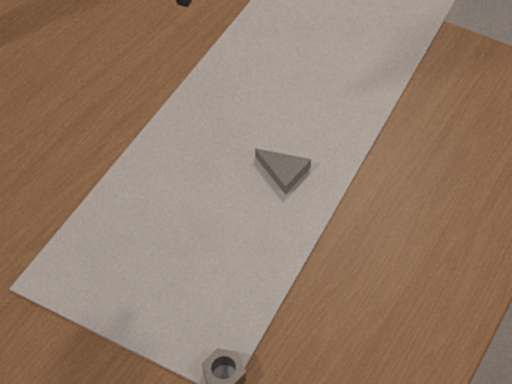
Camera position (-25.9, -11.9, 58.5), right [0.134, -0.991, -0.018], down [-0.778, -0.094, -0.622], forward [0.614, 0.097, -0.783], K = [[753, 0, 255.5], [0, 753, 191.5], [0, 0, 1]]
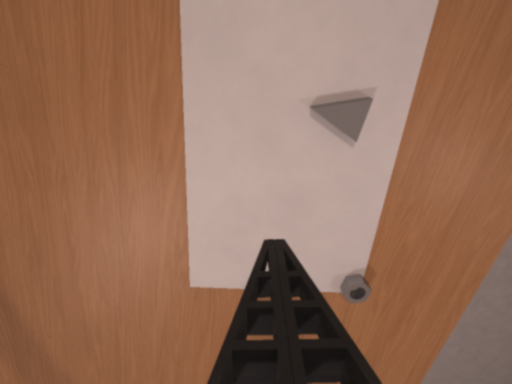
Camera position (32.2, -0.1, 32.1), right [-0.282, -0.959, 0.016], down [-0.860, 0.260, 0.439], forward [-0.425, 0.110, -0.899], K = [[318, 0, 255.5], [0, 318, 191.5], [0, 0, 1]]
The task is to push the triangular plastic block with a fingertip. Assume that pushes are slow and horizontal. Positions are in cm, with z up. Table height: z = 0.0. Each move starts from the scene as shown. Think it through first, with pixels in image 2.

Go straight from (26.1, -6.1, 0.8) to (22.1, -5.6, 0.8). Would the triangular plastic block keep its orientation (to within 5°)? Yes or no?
Center of mass: (345, 115)
Path: (329, 85) to (331, 127)
Looking along the push, its line passes 1.4 cm right of the center of mass.
Pushing on the right turns it counterclockwise.
Answer: No

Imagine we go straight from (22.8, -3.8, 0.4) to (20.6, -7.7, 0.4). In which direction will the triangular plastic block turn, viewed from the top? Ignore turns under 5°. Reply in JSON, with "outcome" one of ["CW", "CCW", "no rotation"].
Center of mass: (345, 115)
Path: (312, 124) to (354, 134)
Looking along the push, its line passes 1.6 cm right of the center of mass.
Pushing on the right turns it counterclockwise.
Answer: {"outcome": "CCW"}

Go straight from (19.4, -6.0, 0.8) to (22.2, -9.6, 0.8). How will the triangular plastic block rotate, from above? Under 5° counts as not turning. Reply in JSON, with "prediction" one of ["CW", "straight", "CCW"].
Center of mass: (345, 115)
Path: (340, 150) to (371, 114)
Looking along the push, its line passes 2.0 cm right of the center of mass.
Pushing on the right turns it counterclockwise.
Answer: {"prediction": "CCW"}
